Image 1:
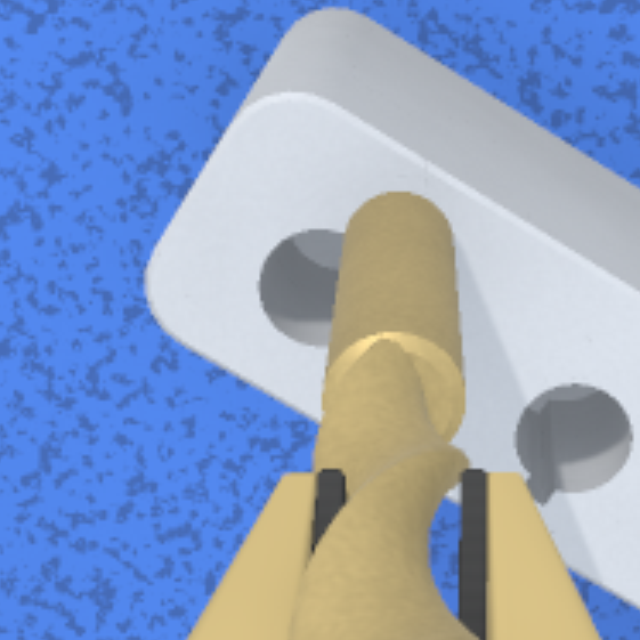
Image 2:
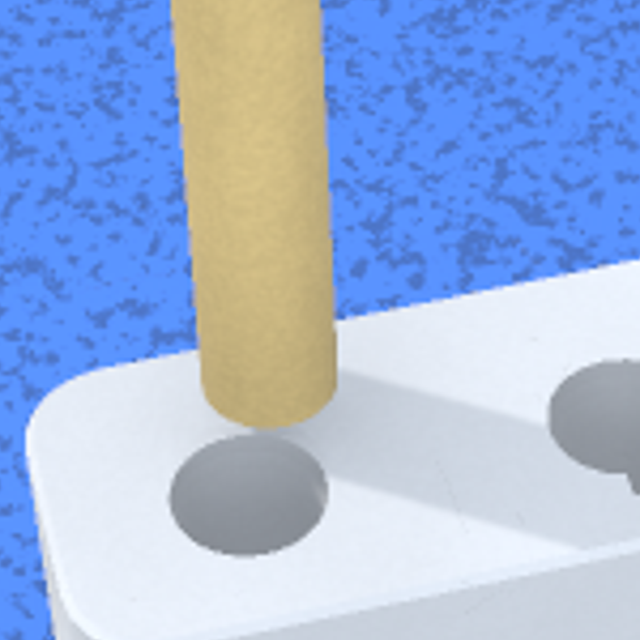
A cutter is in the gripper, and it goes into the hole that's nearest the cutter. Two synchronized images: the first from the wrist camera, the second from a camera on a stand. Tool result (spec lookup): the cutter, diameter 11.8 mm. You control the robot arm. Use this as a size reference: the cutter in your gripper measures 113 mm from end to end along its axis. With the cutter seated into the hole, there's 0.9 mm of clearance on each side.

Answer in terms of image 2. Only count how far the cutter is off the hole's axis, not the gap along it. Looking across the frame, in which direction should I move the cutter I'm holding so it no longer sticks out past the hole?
To the left.

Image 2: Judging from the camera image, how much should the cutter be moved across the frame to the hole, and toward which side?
2.6 mm toward the left

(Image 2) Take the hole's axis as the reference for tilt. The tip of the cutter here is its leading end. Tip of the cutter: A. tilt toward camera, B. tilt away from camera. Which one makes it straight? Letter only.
B

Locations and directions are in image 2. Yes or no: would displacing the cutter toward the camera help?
Yes

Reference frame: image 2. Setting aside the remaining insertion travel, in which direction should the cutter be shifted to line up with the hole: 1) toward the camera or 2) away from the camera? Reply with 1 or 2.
1
